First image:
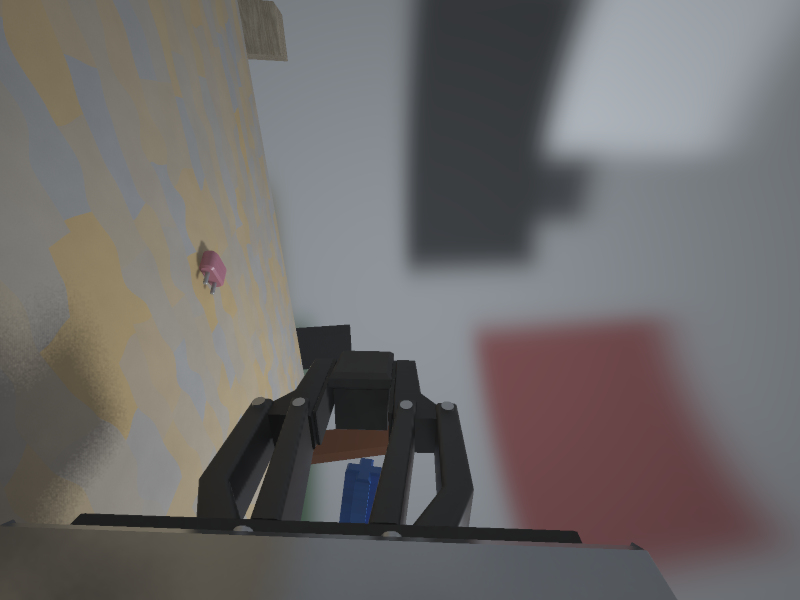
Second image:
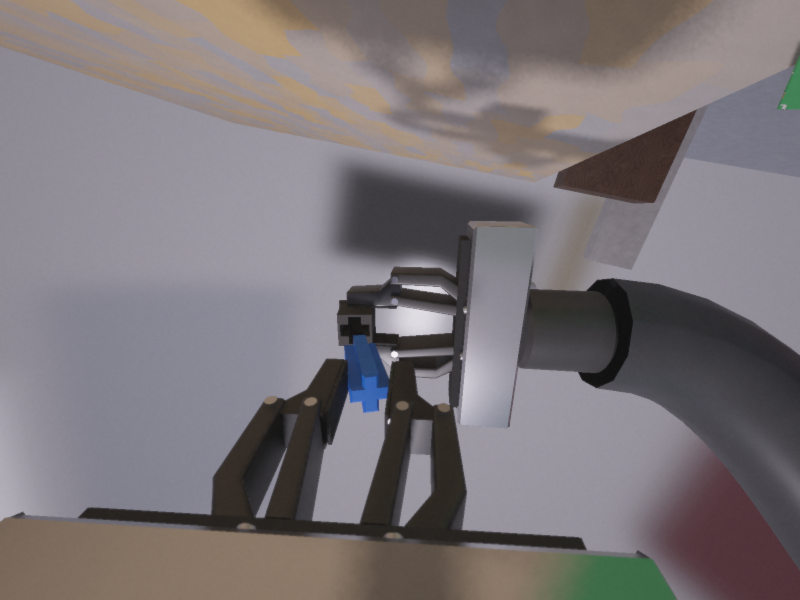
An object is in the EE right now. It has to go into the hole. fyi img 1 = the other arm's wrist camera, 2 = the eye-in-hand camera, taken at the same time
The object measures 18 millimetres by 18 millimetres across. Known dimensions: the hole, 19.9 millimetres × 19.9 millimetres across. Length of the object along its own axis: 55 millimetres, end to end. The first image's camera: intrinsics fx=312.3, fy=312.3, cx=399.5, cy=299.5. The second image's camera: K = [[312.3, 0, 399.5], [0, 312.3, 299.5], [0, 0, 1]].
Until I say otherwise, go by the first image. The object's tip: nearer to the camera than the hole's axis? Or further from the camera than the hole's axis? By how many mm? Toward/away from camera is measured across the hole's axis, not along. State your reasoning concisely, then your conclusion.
The first image: tip at (365,468), hole at (365,414)
The second image: tip at (359,349), hole at (354,330)
Let g be the gap along the axis, d the offset away from the first image's camera, and s the offset to the right in the first image
s ≈ -0.6 mm
In the first image it looks 24.5 mm out along the axis: 0.82 g - 0.57 d = 24.5
In the second image it looks 4.9 mm across the axis (right is positive): -1.0 d + 0.08 s = 4.9
Solving: g = 26.4 mm, d = -4.9 mm
Answer: nearer, 4.9 mm
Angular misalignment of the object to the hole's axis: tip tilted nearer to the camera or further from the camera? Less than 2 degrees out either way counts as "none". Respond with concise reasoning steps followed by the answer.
Tip at (365,468)
20 mm back along its center line: (360,506)
If it were straight, that would be at (366,501)
The difference has a component of 5.3 px nearer to the camera
At about 1.76 px/mm, that's 5.3 / 1.76 = 3.0 mm
Its tail end leans asin(3.0 / 20) = 9° that way, so its tip points further from the camera
Answer: further
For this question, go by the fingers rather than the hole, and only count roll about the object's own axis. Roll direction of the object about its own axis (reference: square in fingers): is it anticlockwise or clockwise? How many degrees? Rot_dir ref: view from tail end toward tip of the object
anticlockwise, 1 degree
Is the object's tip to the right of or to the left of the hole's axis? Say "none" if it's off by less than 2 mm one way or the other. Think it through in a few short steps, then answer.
Tip at (365,468), hole at (365,414)
Gap along the axis ≈ 26.3 mm
Pushed straight in, it lands at (364,421)
Its miss has a component of 1.3 px to the left
Scale that way ≈ 2.13 px/mm
Offset = 1.3 / 2.13 = 0.6 mm
Answer: none
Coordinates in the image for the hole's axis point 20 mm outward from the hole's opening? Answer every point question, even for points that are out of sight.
(366,449)
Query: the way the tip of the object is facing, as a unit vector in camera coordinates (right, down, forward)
[0.13, -0.99, -0.08]
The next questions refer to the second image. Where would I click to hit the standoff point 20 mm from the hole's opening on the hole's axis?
(352,344)
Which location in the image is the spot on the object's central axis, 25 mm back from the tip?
(363,366)
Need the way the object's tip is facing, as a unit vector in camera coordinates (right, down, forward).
[-0.22, -0.20, 0.96]
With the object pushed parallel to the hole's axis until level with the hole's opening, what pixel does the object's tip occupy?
(362,330)
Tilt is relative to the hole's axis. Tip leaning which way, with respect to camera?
Away from the camera.
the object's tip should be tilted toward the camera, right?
yes
